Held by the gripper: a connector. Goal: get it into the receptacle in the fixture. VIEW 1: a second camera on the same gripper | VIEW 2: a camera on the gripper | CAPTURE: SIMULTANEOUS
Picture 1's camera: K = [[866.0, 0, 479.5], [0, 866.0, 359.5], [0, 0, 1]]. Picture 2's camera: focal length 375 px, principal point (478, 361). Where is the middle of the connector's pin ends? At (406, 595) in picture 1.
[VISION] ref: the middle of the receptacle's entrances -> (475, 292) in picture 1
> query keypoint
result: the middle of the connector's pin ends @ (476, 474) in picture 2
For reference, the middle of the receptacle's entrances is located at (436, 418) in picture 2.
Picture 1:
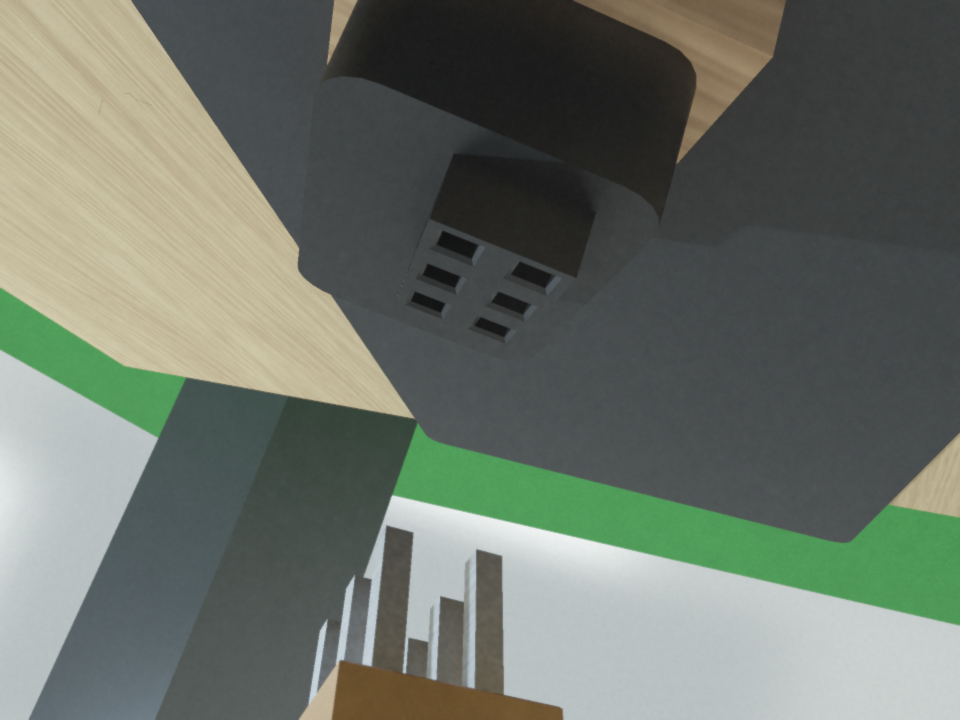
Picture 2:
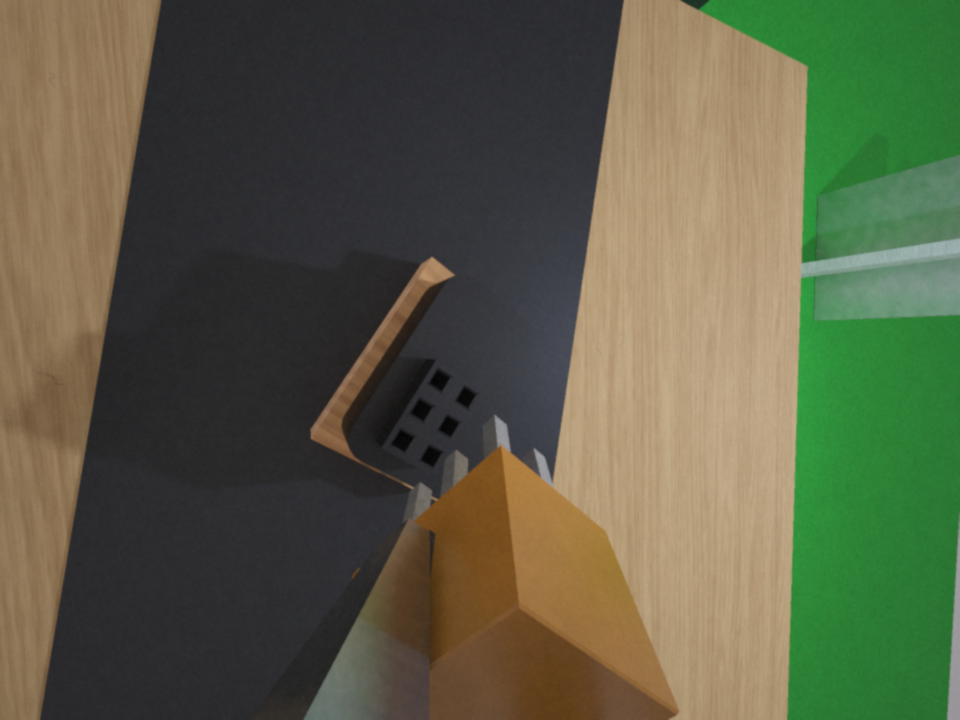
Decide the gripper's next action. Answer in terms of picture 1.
Swing the connector's tail end 12° left and 28° farther from the camera, pivoting on its tip. Twist it 6° counterclockwise, as seen from its tail end. Shift the connector 4.5 mm left and 5.6 mm farther from the camera. Then slide it straight in.
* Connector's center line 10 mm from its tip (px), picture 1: (400, 665)
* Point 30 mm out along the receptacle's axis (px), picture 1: (415, 468)
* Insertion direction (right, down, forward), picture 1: [0.30, -0.89, 0.35]
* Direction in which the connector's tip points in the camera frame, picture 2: [-0.01, -0.37, 0.93]
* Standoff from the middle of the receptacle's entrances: 48.0 mm
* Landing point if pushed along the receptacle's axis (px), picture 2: (417, 429)
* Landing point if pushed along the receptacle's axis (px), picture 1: (507, 287)

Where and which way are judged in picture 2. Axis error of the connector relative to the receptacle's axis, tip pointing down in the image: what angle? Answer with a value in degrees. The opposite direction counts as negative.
-19

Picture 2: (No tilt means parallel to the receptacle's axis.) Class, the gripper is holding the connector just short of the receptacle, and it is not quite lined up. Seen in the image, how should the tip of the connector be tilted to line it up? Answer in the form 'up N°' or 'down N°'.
down 19°
